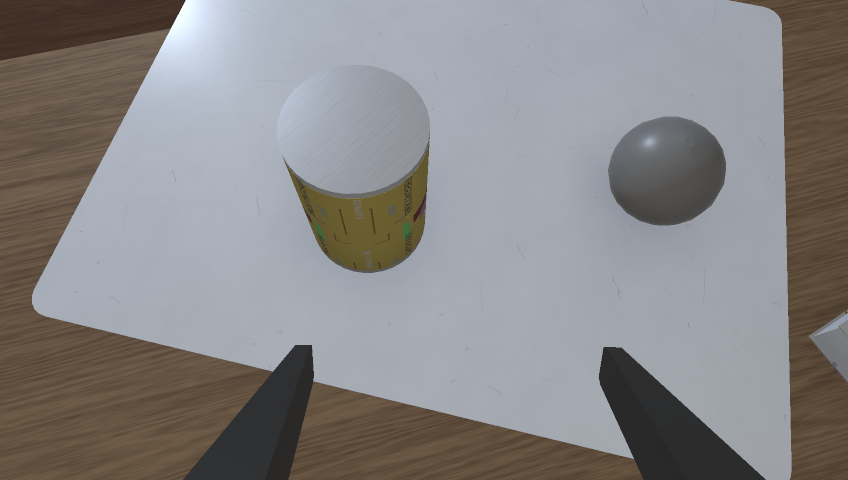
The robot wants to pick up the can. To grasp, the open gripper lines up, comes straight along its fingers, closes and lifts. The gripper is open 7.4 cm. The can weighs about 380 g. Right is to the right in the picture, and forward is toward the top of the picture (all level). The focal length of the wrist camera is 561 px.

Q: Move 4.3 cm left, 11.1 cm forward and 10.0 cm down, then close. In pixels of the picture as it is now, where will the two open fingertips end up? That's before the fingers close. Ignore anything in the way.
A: (275, 171) and (424, 173)

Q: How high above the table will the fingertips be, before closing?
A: 9.5 cm

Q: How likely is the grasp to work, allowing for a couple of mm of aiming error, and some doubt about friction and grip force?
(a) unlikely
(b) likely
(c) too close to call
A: c
